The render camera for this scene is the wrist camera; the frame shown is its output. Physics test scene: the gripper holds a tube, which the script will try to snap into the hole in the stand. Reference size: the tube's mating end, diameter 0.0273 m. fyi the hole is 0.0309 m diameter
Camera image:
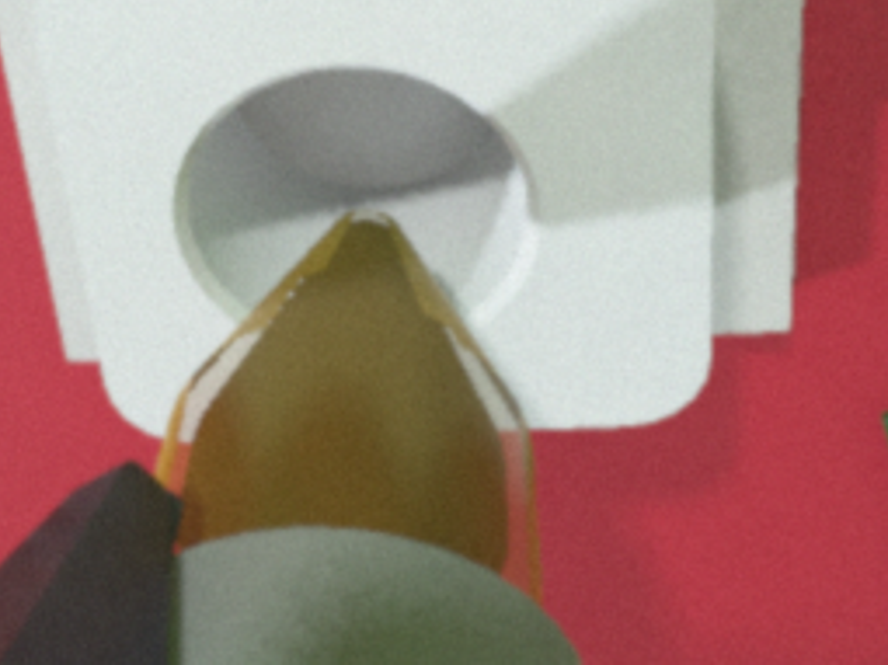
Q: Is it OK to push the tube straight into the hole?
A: Yes. It's lined up and straight, so guide it straight in.
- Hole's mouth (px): [356, 220]
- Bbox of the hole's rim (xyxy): [185, 74, 527, 353]
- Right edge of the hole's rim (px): [526, 234]
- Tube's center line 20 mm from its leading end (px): [352, 411]
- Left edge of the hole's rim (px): [185, 206]
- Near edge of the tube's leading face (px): [369, 209]
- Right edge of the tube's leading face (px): [404, 243]
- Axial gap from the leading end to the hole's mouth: 1.1 mm
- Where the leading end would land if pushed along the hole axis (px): [367, 232]
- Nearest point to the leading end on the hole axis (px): [355, 228]
